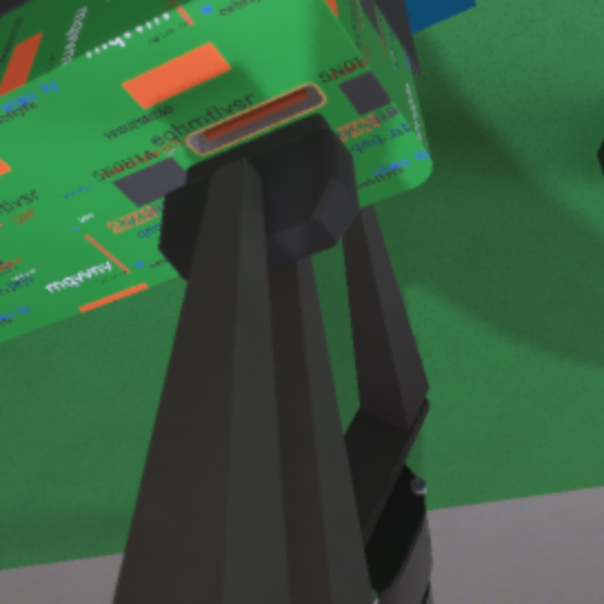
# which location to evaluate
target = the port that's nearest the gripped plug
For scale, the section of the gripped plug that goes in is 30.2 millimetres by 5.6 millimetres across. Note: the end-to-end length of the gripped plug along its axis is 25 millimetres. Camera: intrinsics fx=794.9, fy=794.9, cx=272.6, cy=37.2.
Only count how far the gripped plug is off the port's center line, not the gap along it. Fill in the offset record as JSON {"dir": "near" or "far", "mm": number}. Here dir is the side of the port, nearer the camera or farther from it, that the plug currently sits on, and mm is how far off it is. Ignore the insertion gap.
{"dir": "near", "mm": 3.8}
